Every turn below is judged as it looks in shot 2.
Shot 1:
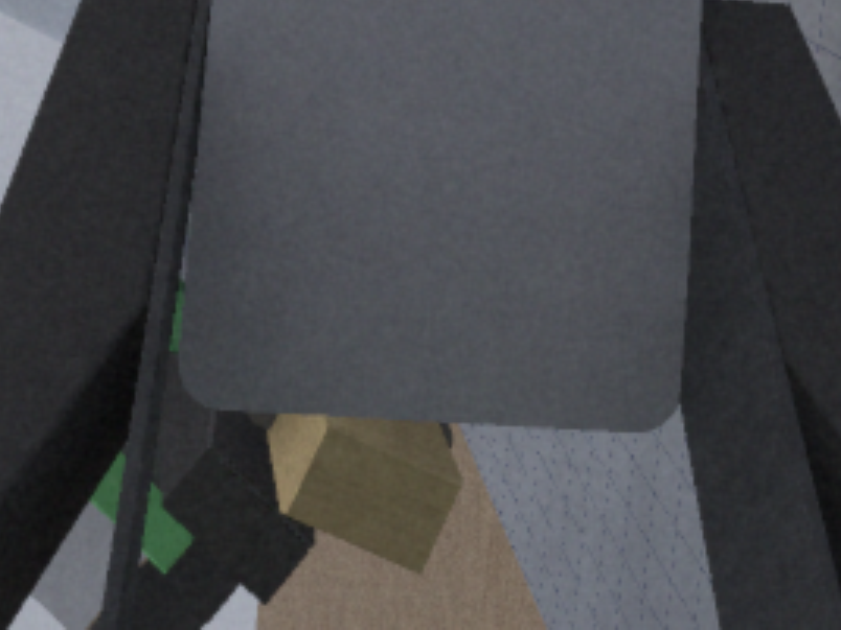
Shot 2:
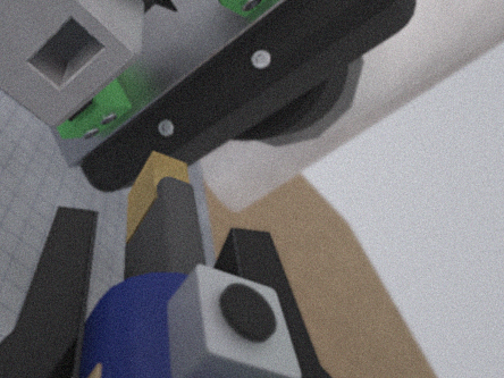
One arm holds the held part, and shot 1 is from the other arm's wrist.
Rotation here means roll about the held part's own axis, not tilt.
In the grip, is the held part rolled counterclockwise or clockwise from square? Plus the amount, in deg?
Clockwise, 16 deg
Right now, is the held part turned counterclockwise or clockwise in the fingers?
Clockwise
